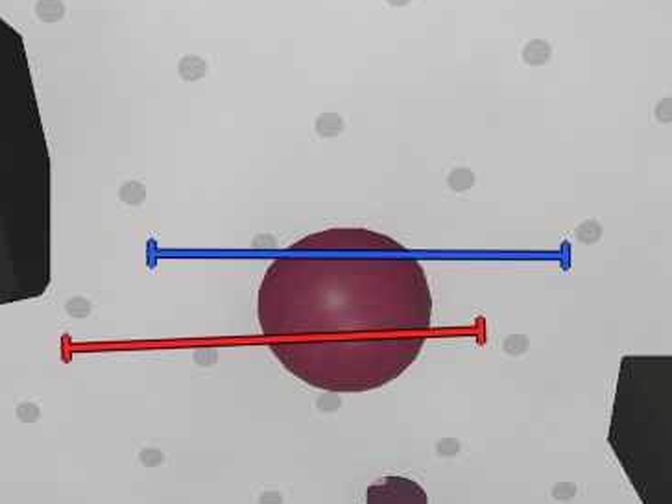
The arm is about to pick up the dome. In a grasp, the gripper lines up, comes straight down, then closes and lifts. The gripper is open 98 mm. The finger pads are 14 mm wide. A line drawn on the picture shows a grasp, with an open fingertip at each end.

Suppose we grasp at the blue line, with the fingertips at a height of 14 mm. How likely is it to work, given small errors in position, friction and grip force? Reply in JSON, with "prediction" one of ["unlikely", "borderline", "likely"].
{"prediction": "unlikely"}
